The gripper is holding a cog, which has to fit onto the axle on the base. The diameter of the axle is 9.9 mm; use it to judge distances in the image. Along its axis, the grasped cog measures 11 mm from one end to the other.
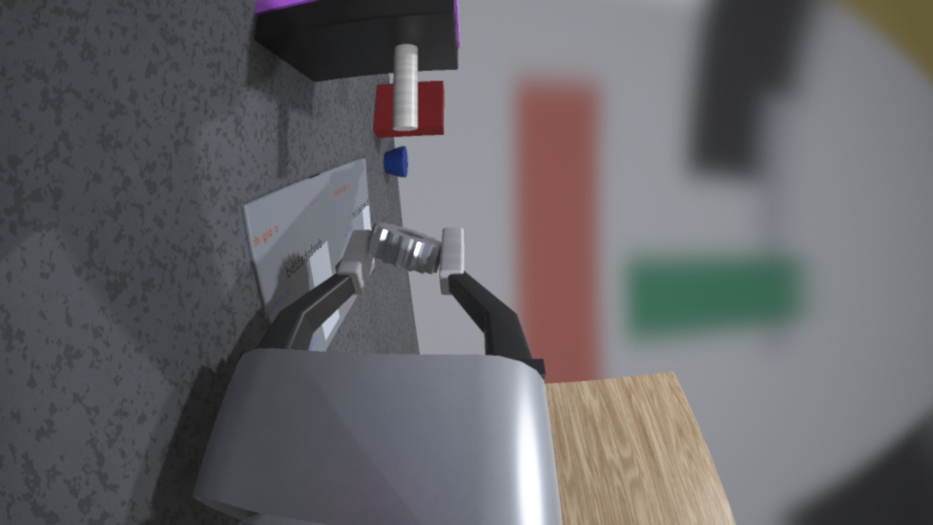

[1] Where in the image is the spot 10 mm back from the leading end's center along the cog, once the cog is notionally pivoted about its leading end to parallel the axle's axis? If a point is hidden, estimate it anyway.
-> [411, 258]
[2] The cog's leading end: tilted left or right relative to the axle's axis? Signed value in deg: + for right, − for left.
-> +19.8
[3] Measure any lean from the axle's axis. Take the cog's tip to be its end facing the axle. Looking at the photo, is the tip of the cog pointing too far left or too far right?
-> It's pointing too far right.
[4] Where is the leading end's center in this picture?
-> [410, 233]
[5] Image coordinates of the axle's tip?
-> [405, 128]
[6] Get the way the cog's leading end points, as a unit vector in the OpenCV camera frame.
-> [0.33, -0.93, -0.16]
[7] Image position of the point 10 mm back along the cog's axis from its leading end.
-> [403, 256]
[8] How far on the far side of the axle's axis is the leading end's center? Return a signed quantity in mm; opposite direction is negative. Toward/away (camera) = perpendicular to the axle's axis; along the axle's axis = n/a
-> +0.2
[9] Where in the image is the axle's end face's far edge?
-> [405, 130]
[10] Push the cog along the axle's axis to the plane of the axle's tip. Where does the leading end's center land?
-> [408, 128]
